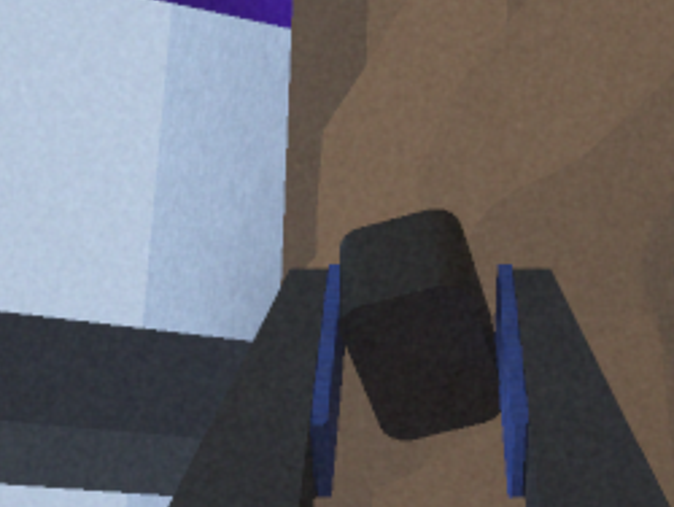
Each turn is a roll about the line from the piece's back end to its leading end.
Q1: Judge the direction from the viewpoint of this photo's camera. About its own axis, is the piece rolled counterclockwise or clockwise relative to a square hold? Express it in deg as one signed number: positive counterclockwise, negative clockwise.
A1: 16

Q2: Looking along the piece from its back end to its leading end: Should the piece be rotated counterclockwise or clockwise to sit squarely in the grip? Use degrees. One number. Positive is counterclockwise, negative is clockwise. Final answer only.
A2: -16
